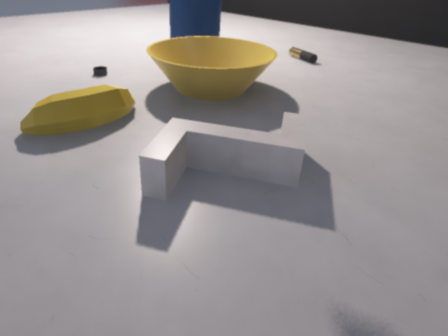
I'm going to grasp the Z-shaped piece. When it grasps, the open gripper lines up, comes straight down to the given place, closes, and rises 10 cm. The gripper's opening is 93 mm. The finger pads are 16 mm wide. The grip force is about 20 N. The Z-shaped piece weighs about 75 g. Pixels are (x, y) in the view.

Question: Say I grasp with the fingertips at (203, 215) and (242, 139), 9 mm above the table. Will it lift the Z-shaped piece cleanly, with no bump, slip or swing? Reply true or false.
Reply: true
